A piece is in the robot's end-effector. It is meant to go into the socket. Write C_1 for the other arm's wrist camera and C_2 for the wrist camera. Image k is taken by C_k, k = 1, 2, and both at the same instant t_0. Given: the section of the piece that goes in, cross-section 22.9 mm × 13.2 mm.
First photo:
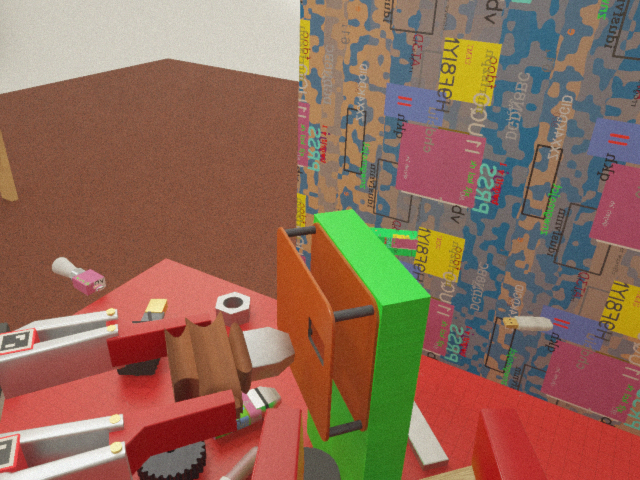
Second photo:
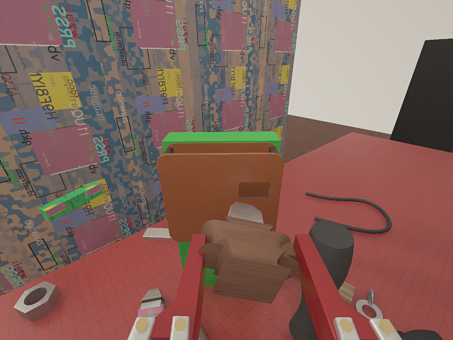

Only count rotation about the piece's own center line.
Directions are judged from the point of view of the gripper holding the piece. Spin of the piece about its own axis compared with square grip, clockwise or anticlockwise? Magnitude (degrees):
14.9° clockwise
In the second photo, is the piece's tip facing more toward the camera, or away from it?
Away
